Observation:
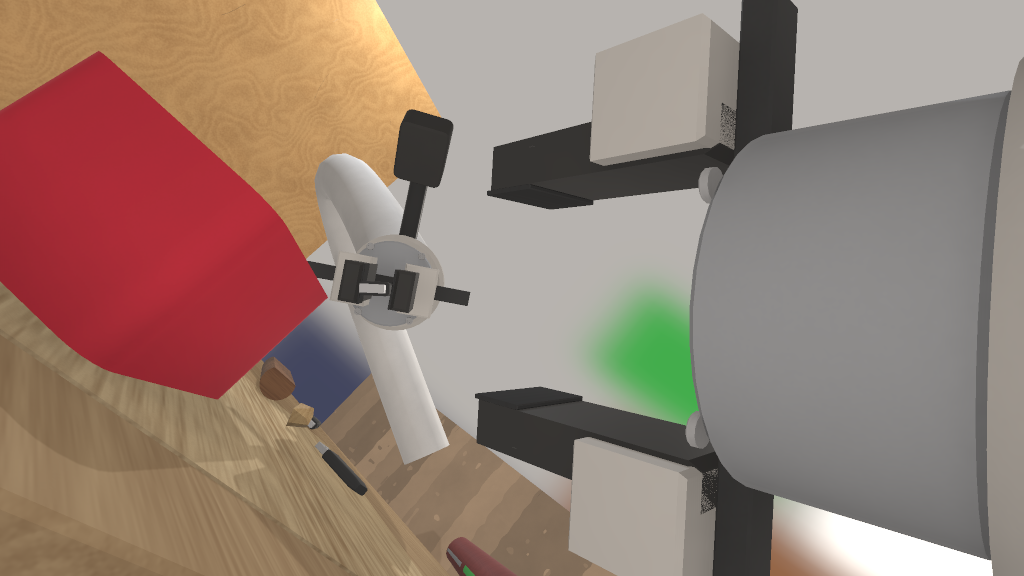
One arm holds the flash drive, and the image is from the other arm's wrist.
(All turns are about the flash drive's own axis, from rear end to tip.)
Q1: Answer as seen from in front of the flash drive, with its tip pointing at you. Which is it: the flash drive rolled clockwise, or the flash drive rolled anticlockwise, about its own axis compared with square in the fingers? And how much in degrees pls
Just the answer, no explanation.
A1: 8° anticlockwise
